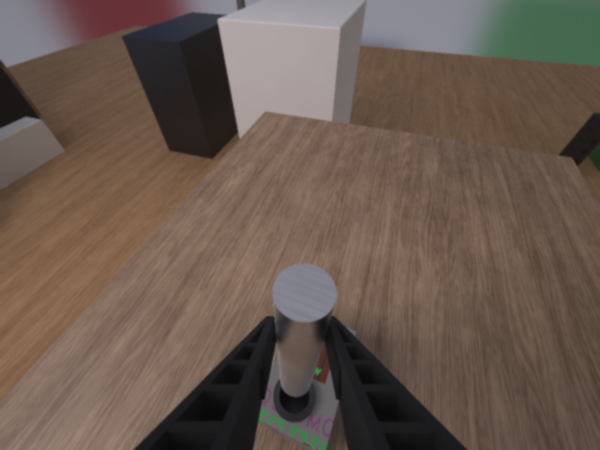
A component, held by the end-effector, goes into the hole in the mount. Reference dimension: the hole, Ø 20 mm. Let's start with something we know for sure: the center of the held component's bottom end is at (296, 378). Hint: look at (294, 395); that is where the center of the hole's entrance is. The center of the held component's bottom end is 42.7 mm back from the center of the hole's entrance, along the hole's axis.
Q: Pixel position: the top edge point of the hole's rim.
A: (294, 378)
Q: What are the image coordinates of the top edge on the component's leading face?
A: (296, 360)
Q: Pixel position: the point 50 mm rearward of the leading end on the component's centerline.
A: (298, 347)
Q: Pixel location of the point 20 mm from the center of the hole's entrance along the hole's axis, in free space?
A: (293, 388)
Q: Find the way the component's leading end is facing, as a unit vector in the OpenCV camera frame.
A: [-0.03, 0.67, 0.74]
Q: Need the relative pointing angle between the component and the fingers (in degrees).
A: 43°
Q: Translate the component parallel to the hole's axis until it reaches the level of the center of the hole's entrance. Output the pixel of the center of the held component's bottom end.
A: (296, 393)
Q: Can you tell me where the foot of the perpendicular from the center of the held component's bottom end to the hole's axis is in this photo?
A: (293, 379)
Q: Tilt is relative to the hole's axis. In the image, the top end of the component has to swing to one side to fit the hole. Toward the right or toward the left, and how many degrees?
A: Toward the left, 2°
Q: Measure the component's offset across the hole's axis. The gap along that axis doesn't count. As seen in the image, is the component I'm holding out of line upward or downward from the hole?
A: upward
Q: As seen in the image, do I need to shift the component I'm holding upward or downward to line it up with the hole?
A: downward
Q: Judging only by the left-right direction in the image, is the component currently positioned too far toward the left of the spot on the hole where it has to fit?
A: No
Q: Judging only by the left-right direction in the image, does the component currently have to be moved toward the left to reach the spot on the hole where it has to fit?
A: Yes
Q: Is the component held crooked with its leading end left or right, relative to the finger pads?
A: left
